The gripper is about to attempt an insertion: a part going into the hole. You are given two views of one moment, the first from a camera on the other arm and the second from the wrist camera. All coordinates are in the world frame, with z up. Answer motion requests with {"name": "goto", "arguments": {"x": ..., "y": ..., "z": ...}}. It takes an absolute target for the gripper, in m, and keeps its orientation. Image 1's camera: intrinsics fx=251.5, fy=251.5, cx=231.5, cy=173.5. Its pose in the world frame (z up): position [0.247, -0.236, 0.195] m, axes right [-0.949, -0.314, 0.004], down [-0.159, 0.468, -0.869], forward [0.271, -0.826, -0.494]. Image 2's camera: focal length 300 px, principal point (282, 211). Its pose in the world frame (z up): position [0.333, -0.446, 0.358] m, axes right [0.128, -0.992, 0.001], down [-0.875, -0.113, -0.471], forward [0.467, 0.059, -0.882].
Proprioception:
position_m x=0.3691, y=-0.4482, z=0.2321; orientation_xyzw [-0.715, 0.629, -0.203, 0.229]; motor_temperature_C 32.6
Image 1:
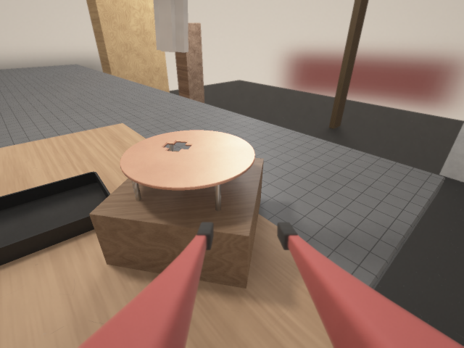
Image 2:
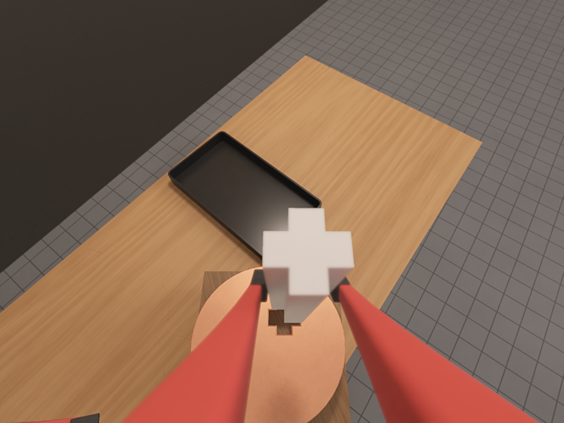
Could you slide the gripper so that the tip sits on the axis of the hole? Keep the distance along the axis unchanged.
{"name": "goto", "arguments": {"x": 0.3721, "y": -0.4433, "z": 0.2321}}

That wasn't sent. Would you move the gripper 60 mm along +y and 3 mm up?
{"name": "goto", "arguments": {"x": 0.3691, "y": -0.3882, "z": 0.2351}}

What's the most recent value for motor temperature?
32.6 C
